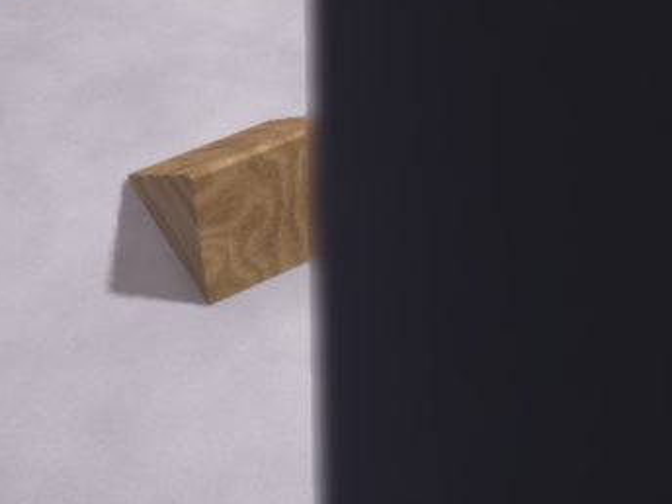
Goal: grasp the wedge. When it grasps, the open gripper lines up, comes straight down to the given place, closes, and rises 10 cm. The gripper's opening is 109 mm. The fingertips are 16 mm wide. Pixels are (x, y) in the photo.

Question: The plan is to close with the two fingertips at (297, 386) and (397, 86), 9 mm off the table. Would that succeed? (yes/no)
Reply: no
